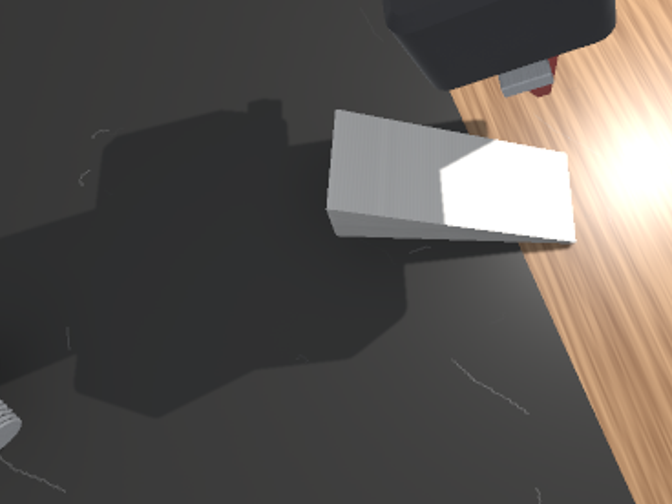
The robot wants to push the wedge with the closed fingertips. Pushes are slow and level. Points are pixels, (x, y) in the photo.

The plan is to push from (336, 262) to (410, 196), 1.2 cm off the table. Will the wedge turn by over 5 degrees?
Yes
